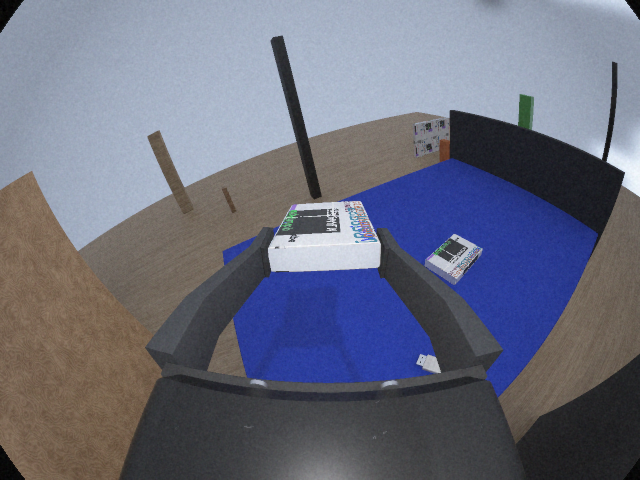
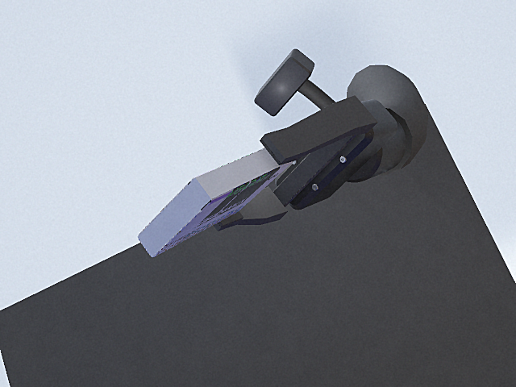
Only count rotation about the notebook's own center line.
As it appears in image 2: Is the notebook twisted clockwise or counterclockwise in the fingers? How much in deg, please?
clockwise, 4°

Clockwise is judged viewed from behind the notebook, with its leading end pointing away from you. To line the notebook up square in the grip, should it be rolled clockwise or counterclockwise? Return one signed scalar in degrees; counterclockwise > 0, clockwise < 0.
-4

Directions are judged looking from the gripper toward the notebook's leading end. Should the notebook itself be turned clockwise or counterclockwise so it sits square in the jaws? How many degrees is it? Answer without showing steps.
clockwise, 4°

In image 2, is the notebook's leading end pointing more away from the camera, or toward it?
toward

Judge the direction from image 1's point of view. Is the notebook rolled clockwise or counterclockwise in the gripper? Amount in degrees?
counterclockwise, 4°
